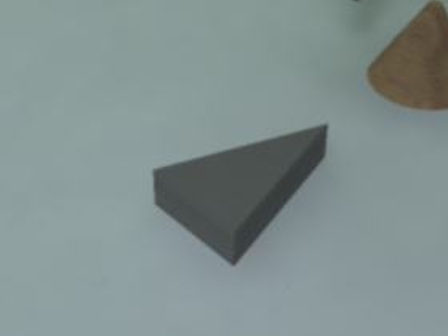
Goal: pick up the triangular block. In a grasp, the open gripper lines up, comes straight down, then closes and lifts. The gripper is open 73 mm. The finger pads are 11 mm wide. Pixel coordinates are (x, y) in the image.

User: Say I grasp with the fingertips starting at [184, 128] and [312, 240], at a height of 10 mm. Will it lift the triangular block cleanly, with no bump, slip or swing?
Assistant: Yes.
